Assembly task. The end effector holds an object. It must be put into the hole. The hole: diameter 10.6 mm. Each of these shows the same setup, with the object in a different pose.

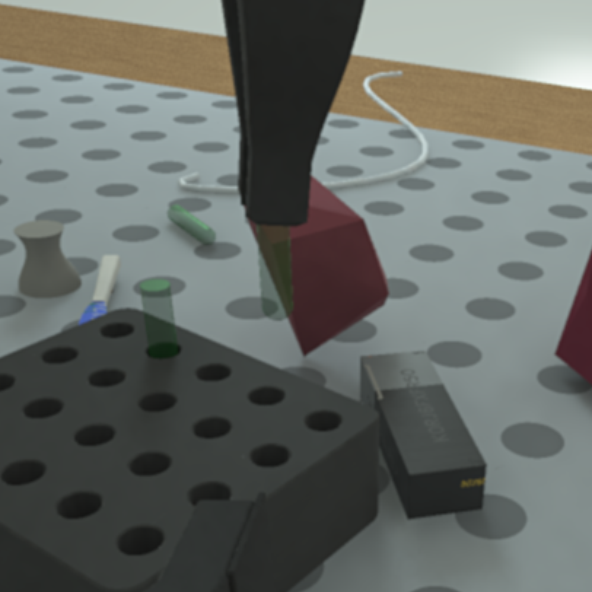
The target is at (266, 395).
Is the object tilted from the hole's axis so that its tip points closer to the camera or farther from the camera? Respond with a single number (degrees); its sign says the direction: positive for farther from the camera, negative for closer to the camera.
0
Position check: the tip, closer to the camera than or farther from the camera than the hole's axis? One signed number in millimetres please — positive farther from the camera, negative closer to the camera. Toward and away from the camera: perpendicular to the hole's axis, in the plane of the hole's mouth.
2.4
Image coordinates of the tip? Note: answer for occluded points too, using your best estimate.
(278, 318)

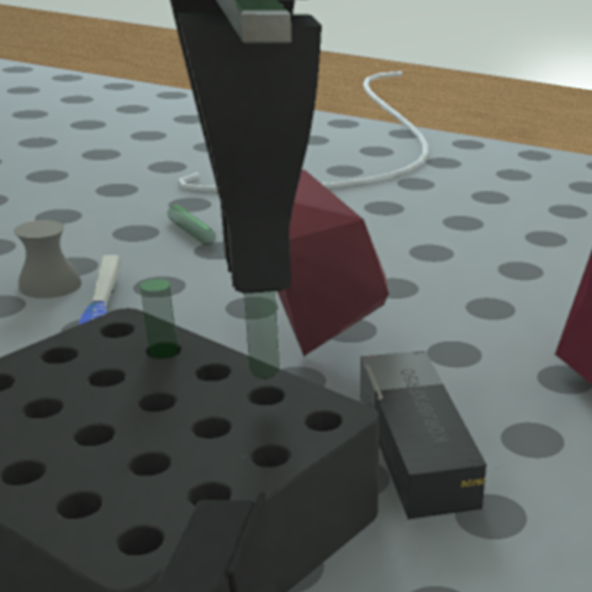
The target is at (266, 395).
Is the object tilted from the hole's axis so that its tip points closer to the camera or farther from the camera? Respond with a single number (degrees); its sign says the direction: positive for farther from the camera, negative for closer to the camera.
0
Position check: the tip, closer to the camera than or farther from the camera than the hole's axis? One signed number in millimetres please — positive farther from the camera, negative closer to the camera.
0.0
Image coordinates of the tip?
(265, 376)

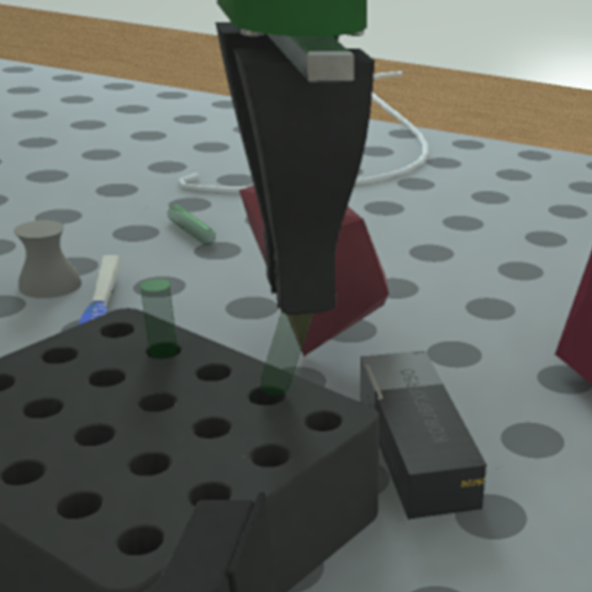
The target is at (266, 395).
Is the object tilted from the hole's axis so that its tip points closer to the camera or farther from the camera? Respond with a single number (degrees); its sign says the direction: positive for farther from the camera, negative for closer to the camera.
-3
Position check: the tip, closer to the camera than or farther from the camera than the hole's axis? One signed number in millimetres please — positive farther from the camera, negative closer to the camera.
0.1
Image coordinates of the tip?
(271, 393)

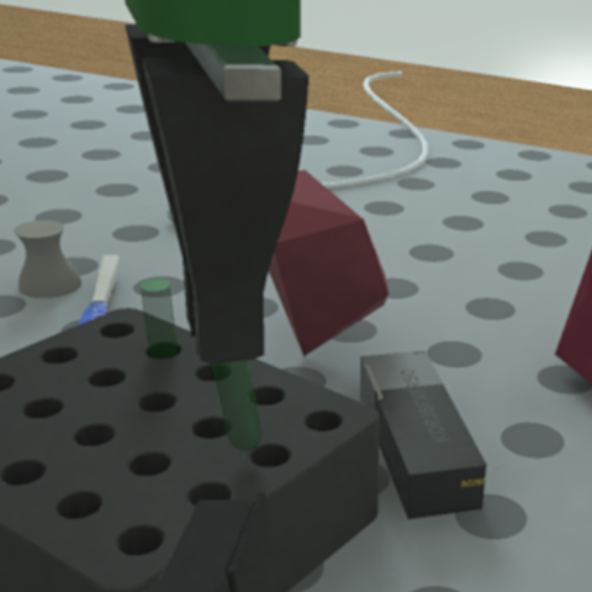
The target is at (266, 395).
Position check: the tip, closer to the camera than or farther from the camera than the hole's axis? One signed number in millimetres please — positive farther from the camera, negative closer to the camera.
-31.5
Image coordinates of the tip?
(248, 447)

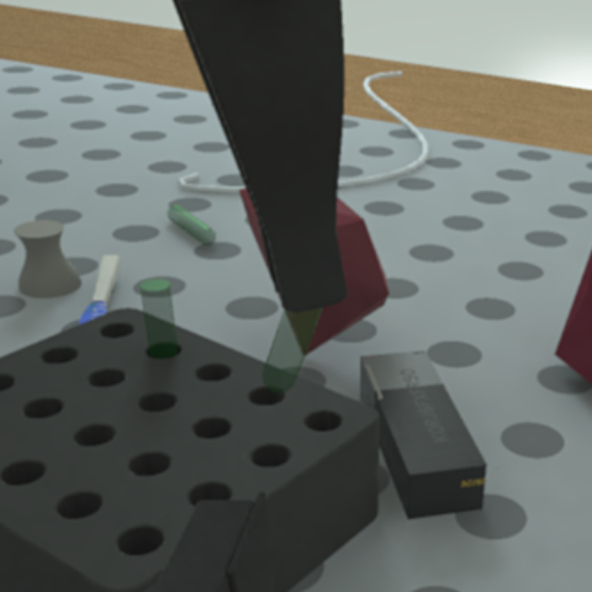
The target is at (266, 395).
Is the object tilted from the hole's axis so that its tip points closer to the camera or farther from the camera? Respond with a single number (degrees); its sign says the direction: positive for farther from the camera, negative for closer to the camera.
10
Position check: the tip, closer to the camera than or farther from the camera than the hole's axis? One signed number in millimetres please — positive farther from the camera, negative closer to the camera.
-25.7
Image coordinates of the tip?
(275, 387)

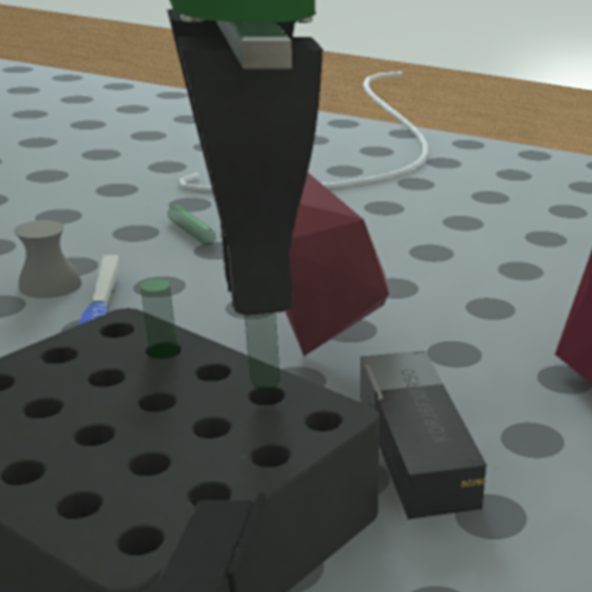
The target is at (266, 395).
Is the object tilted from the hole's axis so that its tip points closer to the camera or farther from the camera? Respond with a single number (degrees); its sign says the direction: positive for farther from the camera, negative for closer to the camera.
7
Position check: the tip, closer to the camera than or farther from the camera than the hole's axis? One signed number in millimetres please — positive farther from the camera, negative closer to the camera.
-0.1
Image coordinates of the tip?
(266, 387)

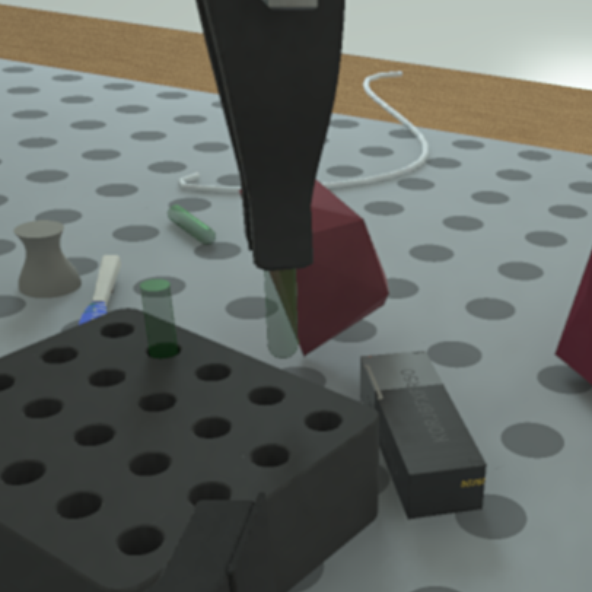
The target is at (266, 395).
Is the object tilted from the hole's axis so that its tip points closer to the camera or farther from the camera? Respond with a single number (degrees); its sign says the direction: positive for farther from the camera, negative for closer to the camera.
0
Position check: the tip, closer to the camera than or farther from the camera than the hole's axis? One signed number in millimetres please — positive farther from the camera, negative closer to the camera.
0.4
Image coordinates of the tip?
(283, 356)
